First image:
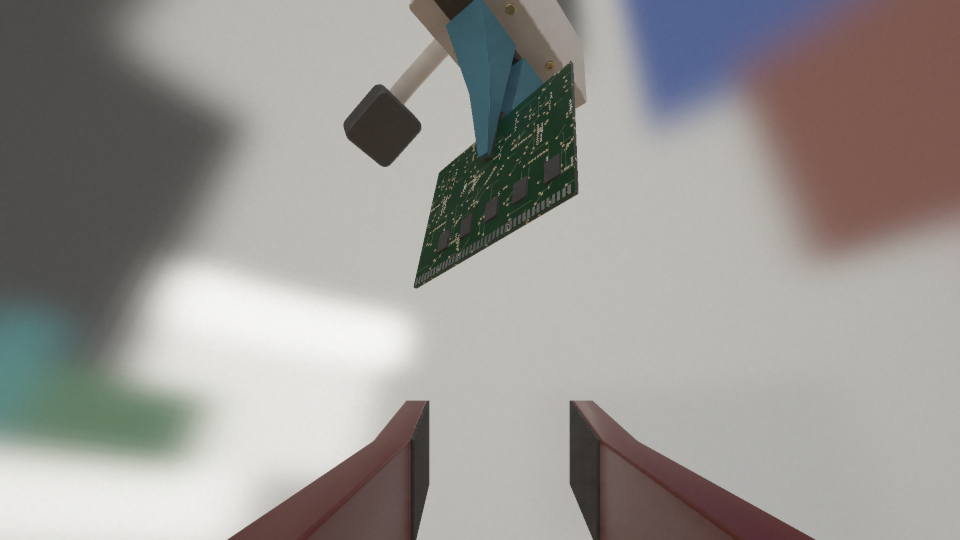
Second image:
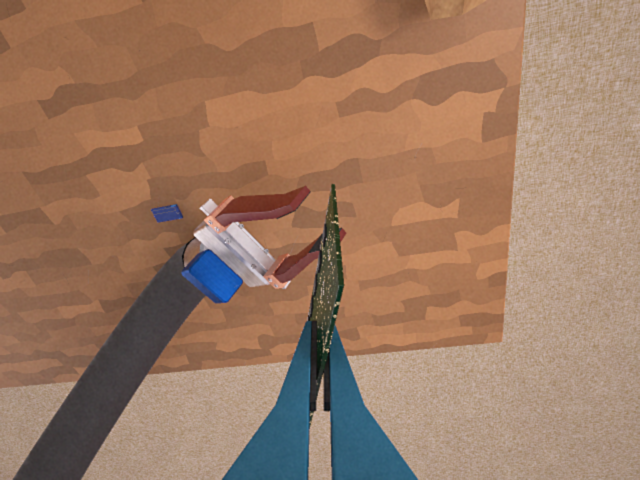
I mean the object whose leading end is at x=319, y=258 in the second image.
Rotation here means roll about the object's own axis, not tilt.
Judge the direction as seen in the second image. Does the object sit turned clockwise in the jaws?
yes
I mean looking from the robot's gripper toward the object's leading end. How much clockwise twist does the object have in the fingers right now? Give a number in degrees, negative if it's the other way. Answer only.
+8
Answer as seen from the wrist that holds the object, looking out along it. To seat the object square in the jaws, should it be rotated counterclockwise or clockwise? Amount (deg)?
counterclockwise, 8 degrees
